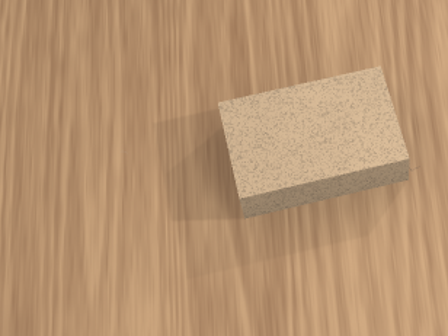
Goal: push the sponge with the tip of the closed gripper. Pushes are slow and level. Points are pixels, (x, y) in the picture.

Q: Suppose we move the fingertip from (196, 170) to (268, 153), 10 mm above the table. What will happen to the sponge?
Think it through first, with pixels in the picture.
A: In the picture, it goes mostly right.
The center of mass is at (313, 141).
The push's line passes through the center of mass.
Pushing right, through the center of mass, slides it with almost no turn.
Answer: It slides along with almost no turn.
